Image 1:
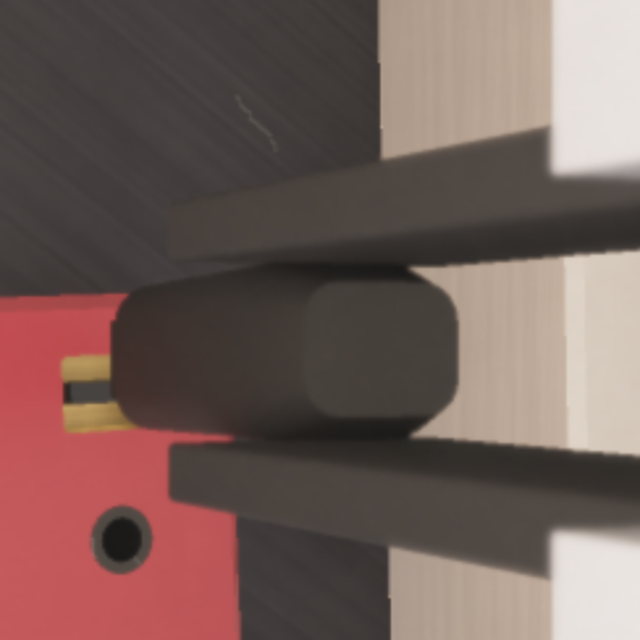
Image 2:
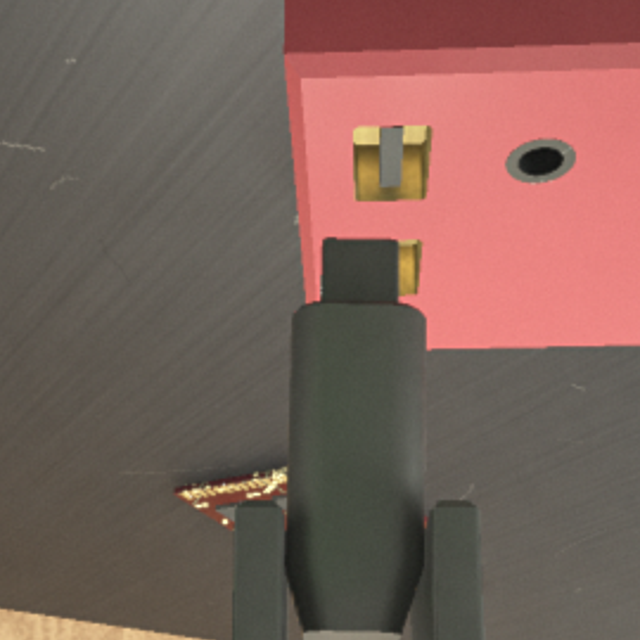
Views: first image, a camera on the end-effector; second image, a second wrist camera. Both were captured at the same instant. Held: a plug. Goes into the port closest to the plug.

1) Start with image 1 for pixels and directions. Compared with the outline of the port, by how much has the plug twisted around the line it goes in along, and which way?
Clockwise, 2°.
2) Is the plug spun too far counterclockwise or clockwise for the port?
Clockwise
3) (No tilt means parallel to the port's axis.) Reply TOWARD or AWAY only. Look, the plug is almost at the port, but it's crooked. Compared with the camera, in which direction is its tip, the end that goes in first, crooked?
AWAY
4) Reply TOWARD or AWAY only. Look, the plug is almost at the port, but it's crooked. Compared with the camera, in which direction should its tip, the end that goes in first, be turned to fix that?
TOWARD
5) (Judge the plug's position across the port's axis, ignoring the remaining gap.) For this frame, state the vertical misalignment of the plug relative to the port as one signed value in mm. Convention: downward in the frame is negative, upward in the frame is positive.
+3 mm
